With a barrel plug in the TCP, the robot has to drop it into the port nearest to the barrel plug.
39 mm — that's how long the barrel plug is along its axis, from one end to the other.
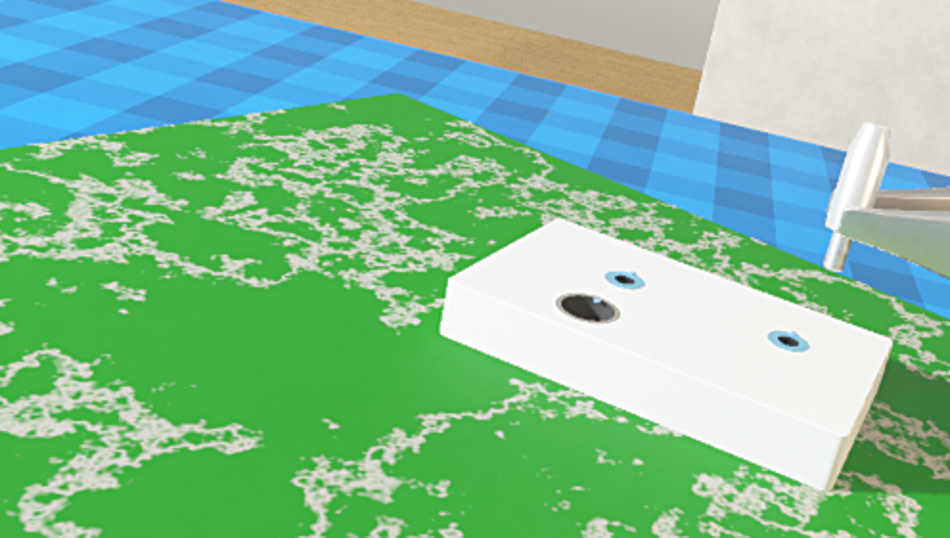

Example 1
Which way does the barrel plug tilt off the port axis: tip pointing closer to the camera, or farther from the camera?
Closer
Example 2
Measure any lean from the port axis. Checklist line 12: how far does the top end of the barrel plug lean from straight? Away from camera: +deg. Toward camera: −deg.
8°
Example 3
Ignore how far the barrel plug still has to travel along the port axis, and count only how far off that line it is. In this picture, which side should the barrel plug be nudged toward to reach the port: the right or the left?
It should be nudged toward the left.
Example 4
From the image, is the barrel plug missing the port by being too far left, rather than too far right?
No
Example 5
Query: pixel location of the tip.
(832, 269)
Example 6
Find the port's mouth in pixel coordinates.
(788, 341)
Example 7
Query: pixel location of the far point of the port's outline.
(789, 336)
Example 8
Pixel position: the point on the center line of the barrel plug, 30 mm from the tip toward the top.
(866, 160)
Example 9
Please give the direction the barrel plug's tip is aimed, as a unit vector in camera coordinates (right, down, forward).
[-0.26, 0.94, 0.20]
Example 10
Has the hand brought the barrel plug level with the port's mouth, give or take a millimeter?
No
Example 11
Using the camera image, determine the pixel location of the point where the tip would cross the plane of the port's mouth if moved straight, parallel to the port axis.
(809, 345)
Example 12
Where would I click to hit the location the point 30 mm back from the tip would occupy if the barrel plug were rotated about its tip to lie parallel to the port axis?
(864, 163)
